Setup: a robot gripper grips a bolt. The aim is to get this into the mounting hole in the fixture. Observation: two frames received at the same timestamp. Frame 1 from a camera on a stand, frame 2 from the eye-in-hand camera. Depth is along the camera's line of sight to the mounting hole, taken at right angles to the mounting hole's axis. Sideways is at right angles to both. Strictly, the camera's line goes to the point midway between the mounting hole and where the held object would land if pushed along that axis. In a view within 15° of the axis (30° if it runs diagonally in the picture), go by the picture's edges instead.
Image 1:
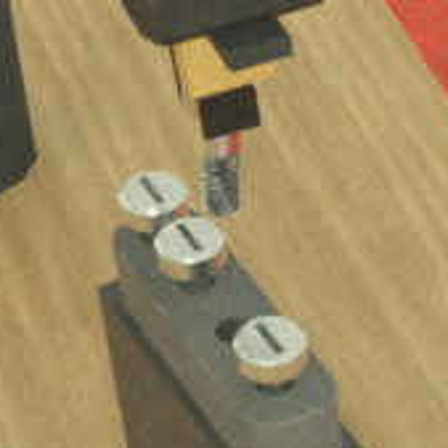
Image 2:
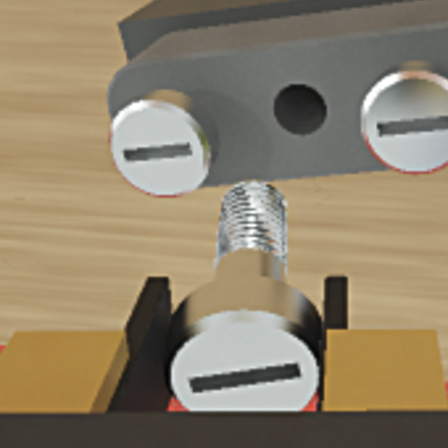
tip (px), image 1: (221,209)
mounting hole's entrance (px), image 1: (234,330)
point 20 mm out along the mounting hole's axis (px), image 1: (228,284)
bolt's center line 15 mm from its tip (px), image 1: (220,164)
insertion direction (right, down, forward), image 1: [0.03, 0.62, 0.78]
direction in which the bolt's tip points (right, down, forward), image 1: [-0.04, 0.79, 0.61]
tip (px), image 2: (254,206)
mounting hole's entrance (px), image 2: (299,109)
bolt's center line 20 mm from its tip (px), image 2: (250,275)
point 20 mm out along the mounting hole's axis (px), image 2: (281,141)
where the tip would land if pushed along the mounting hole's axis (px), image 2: (304,114)
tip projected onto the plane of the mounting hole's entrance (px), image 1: (236,327)
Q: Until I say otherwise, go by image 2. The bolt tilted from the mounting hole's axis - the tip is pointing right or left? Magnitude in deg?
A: 14° left
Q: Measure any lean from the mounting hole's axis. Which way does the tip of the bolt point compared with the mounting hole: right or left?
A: Left
